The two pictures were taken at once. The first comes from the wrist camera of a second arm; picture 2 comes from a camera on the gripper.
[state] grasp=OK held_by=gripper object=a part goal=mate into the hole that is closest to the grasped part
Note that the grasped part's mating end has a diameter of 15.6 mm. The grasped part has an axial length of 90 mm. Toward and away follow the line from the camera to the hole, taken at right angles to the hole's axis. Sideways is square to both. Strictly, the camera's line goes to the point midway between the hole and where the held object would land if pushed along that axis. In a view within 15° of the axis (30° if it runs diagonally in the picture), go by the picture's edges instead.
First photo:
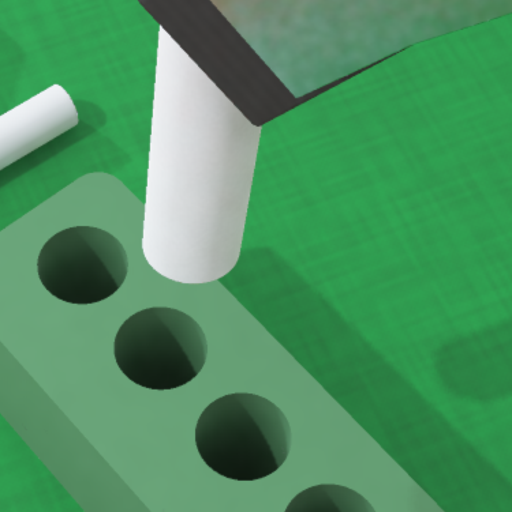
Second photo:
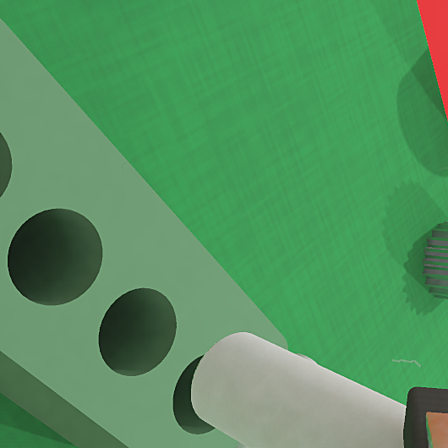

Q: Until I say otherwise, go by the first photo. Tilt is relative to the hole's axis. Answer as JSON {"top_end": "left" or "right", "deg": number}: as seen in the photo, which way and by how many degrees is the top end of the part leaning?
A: {"top_end": "right", "deg": 1.6}

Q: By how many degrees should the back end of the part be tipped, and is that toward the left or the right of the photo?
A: 1.6°, toward the left.

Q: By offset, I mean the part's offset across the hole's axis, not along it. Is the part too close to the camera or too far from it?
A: Too far

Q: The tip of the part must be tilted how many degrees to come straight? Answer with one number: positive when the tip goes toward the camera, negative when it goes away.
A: -9.6°

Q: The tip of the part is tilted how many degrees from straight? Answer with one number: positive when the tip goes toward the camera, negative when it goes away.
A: +9.6°

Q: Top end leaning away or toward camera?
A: away

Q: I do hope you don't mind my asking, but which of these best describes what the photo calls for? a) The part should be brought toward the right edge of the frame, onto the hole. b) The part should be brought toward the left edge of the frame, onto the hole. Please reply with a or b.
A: b

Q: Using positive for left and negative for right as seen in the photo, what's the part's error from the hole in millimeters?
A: -3.9 mm
